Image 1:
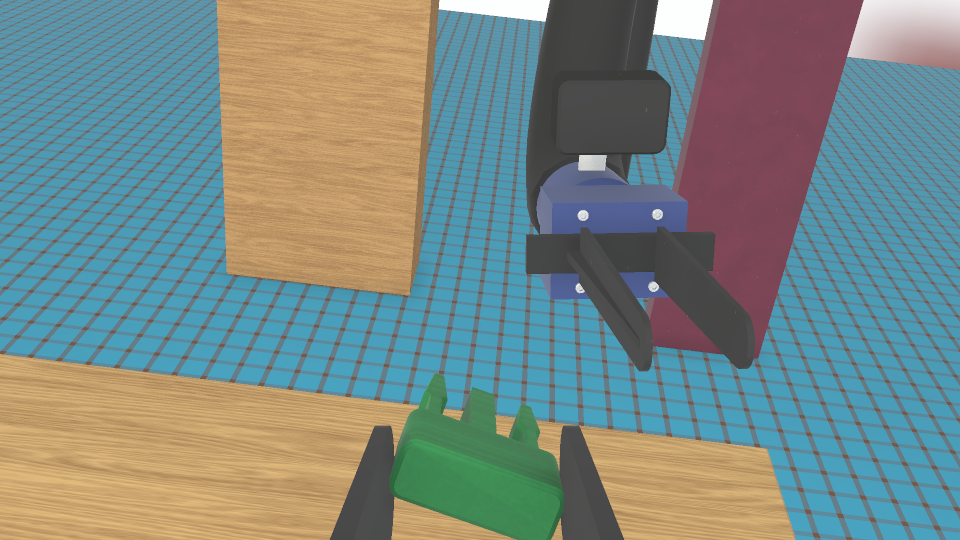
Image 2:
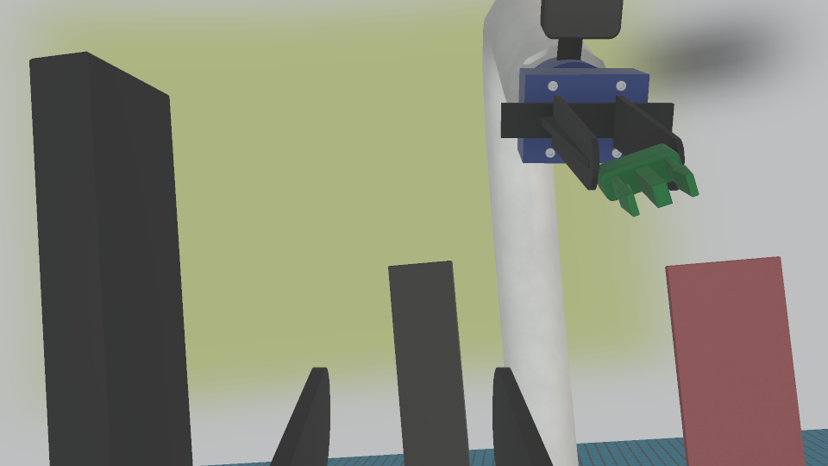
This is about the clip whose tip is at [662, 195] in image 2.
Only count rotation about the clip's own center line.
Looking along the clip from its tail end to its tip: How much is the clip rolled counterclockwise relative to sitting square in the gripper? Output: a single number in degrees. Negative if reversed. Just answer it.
-20.1
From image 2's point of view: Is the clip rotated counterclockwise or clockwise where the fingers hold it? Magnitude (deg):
Counterclockwise, 20.1 deg
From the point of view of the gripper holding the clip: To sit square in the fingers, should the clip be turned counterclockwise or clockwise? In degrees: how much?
Counterclockwise, 20.1 deg
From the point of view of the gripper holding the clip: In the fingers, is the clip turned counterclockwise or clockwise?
Clockwise
